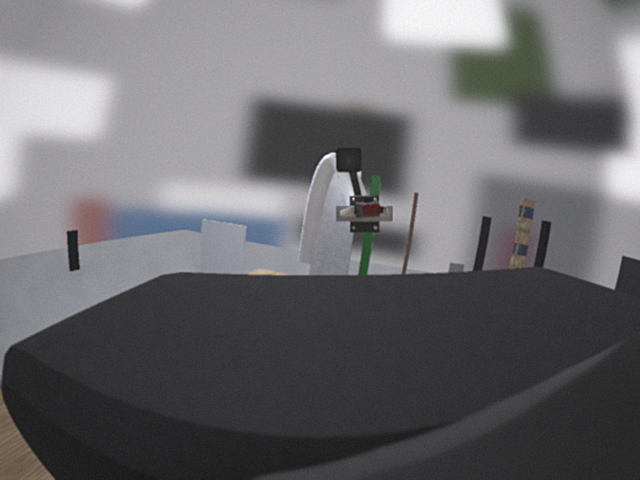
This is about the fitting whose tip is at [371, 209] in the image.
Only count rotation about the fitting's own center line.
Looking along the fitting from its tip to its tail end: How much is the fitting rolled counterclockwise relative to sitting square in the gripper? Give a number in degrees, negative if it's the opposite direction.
4
